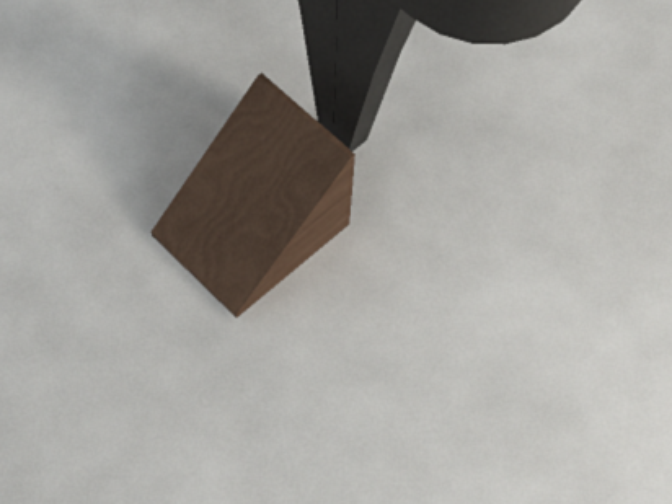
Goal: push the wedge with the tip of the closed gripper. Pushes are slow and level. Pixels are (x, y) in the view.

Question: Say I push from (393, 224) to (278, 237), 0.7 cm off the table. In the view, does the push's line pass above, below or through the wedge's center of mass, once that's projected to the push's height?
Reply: Below it

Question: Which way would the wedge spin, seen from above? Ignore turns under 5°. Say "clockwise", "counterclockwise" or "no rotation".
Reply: clockwise
